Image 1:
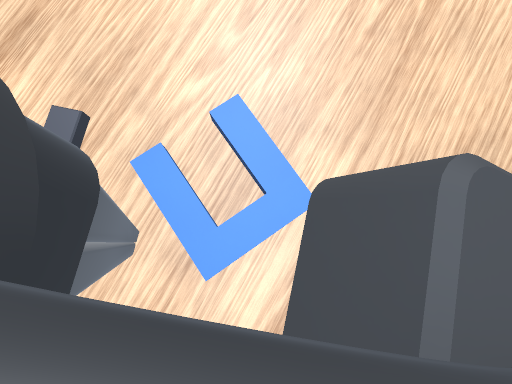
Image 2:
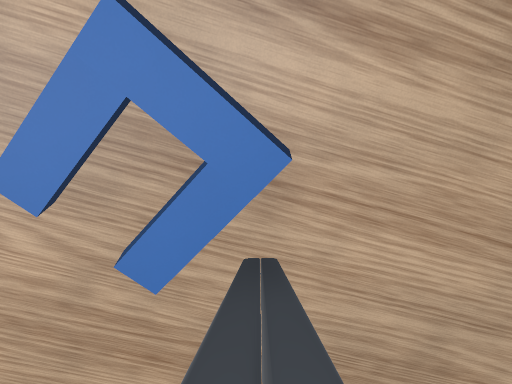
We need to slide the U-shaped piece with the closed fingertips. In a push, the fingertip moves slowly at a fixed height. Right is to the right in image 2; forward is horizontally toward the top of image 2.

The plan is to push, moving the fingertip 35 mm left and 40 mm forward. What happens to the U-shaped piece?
It slides along with almost no turn.

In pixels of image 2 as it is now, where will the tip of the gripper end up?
[168, 175]

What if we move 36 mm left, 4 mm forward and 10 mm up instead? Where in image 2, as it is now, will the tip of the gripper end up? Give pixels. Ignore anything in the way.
[171, 267]
